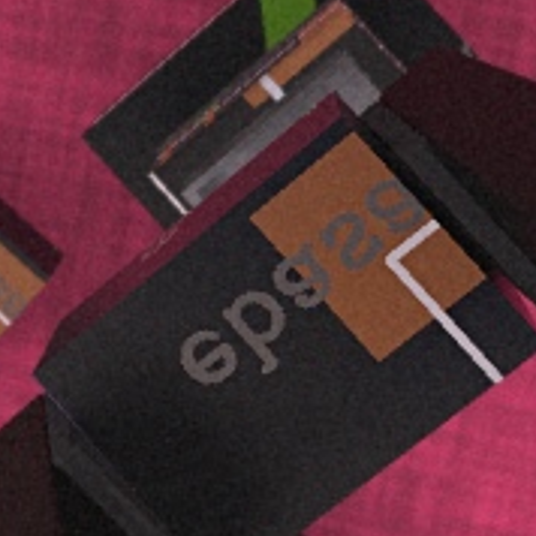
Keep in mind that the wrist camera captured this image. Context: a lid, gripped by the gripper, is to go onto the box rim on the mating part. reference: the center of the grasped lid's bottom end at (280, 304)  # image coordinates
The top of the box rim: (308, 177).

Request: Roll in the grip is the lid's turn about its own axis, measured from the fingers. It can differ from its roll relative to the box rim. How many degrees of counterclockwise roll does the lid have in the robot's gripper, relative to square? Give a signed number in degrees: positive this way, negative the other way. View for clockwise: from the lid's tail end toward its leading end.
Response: -1
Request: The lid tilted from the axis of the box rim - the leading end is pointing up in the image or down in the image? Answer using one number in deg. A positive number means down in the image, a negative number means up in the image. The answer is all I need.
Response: 0
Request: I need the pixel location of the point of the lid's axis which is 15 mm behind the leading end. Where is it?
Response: (279, 354)
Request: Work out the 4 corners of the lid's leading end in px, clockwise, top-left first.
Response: (60, 319), (334, 89), (515, 288), (228, 511)
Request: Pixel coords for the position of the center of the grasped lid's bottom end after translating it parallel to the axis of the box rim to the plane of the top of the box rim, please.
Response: (279, 177)
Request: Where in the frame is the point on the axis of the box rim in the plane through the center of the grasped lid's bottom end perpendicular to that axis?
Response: (323, 306)
